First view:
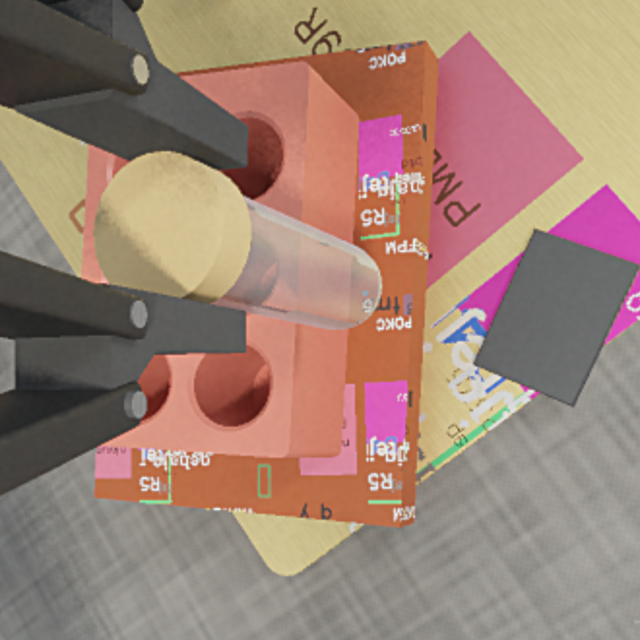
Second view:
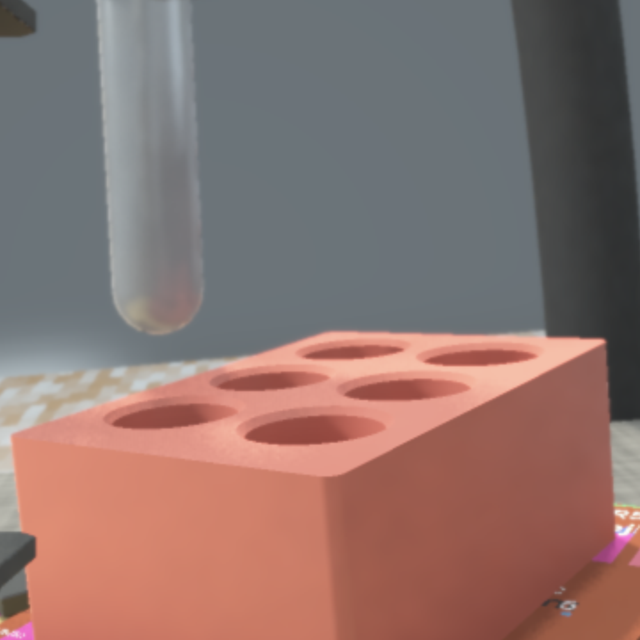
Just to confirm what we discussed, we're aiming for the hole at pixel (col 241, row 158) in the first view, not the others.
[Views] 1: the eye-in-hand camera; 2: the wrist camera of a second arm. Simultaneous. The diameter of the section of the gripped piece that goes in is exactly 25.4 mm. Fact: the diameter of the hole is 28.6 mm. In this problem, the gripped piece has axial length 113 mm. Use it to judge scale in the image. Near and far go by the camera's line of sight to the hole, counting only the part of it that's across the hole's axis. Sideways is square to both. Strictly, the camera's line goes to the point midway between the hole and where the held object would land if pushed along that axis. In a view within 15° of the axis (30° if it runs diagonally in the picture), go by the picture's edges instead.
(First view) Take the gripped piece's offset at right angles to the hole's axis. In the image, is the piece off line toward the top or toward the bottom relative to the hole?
Toward the bottom
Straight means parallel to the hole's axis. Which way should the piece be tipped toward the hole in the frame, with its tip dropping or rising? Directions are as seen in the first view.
dropping
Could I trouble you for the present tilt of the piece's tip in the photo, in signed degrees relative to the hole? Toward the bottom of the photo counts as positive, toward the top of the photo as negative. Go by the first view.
-3°
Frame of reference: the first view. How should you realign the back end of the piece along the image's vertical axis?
Tilt it up
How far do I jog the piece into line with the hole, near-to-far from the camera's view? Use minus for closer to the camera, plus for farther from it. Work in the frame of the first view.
+61.3 mm
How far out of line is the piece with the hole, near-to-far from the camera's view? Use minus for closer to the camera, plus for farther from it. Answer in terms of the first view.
-61.3 mm
